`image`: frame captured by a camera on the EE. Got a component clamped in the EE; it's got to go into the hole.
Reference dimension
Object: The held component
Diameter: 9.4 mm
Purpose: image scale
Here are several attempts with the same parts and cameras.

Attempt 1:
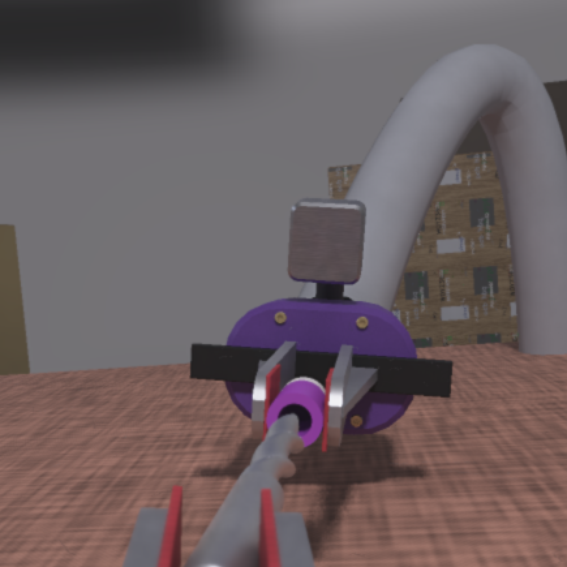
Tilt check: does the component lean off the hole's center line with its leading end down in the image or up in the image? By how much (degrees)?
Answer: 0 degrees

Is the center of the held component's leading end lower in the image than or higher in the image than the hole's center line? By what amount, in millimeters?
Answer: 2.2 mm higher

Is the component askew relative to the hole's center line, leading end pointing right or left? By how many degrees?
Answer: 0 degrees
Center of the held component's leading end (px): (289,431)
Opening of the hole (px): (294,420)
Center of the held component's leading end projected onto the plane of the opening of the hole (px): (298,413)
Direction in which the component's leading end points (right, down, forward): [0.17, -0.06, 0.98]

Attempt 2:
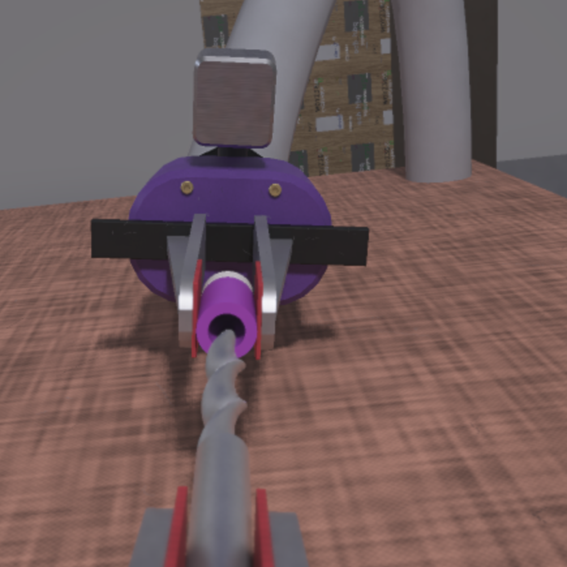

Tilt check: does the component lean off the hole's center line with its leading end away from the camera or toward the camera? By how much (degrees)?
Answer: 0 degrees

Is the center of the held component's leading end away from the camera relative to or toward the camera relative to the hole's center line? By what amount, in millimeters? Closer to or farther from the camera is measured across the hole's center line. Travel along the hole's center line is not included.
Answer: 0.0 mm

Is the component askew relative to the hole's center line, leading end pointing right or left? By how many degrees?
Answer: 0 degrees
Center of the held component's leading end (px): (226,347)
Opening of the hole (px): (226,331)
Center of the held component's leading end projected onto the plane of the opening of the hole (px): (226,331)
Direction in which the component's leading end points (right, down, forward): [0.01, -0.29, 0.96]

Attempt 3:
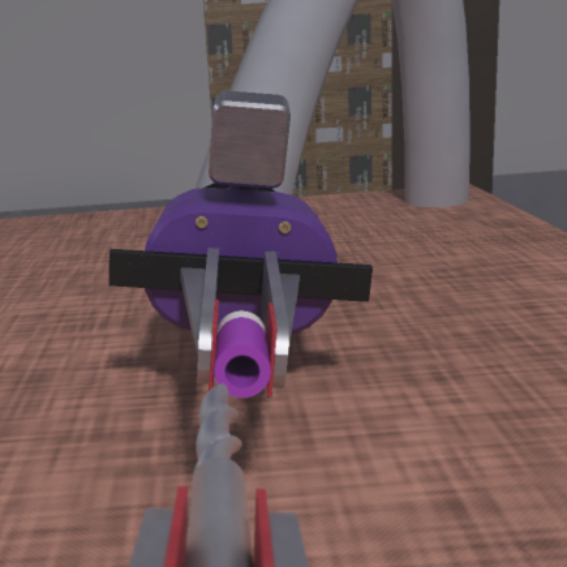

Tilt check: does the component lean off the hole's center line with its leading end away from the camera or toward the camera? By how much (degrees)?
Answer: 9 degrees away

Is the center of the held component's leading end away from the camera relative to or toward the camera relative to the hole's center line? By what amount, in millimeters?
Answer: 1.9 mm toward

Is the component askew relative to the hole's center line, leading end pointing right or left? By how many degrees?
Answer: 1 degree left
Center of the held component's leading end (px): (218,401)
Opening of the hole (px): (242,371)
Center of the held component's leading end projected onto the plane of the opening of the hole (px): (220,365)
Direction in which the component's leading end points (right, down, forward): [-0.01, -0.14, 0.99]

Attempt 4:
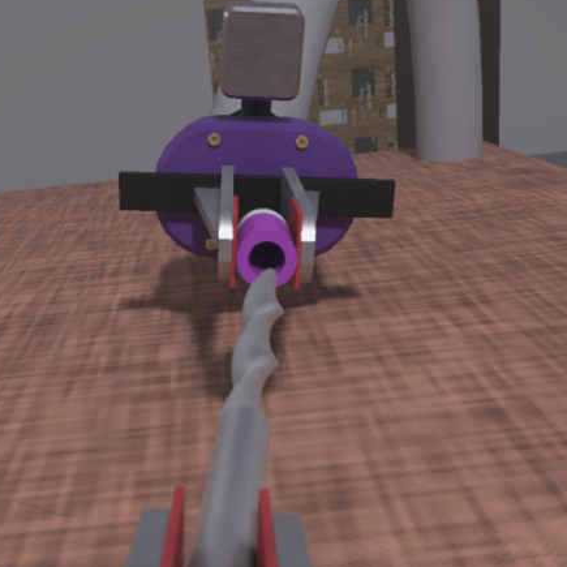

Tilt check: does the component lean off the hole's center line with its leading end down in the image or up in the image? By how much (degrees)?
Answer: 10 degrees up

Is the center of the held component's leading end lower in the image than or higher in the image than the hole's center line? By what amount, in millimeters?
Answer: 1.5 mm lower

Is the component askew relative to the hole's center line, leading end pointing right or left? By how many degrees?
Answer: 6 degrees right
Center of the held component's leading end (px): (267,286)
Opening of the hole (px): (266,259)
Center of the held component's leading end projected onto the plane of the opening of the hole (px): (264,265)
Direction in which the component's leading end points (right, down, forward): [0.11, -0.46, 0.88]

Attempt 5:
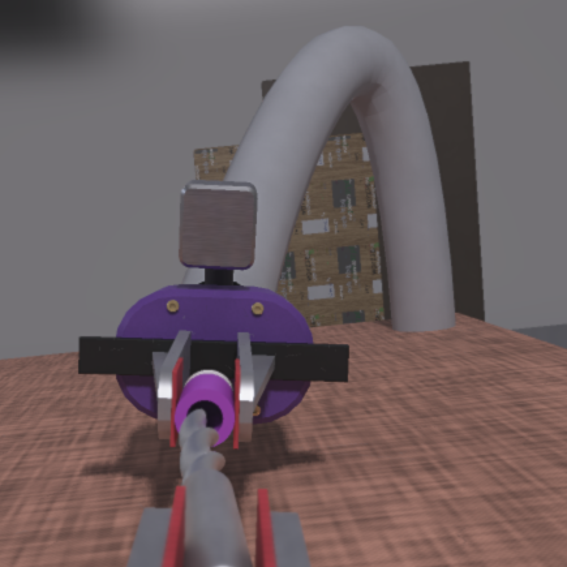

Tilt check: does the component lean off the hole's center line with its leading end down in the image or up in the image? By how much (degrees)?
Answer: 1 degree down

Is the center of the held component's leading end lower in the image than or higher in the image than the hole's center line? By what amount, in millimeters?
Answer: 0.2 mm higher

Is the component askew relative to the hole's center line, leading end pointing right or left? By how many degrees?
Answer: 4 degrees left
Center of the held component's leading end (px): (197,426)
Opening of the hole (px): (204,418)
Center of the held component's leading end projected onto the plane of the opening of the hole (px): (199,417)
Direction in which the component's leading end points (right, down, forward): [-0.06, -0.07, 1.00]

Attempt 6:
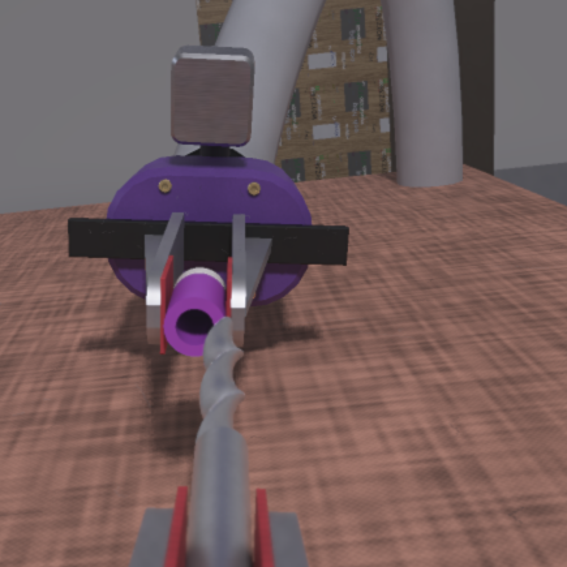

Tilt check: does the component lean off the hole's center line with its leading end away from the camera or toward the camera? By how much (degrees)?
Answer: 3 degrees toward

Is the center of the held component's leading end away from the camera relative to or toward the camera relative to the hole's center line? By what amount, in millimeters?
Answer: 1.9 mm toward

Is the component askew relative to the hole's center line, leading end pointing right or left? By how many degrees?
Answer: 1 degree left
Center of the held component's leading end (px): (223,334)
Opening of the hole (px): (194,327)
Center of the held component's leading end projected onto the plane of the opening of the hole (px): (224,323)
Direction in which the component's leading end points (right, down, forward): [0.01, -0.33, 0.94]

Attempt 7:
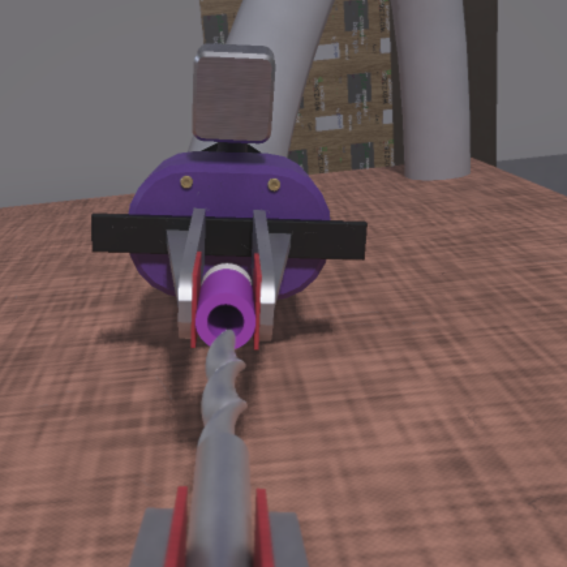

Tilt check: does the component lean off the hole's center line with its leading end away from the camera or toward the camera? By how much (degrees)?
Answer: 0 degrees

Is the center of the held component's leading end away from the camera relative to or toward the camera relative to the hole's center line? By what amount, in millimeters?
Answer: 1.6 mm away

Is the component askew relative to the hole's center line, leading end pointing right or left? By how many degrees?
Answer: 0 degrees
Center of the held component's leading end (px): (226,347)
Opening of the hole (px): (225,321)
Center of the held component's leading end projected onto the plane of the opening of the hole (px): (226,327)
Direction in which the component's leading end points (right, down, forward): [0.01, -0.29, 0.96]
